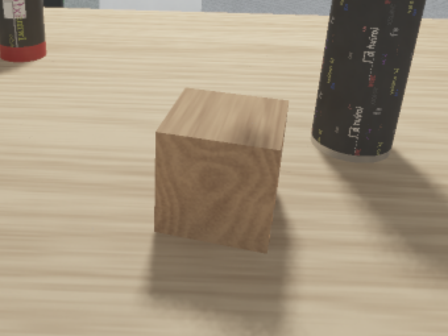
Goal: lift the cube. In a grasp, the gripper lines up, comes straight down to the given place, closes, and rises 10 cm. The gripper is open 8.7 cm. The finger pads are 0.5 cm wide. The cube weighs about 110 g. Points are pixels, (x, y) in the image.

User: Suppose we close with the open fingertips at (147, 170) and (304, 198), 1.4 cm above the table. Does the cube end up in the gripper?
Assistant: Yes.
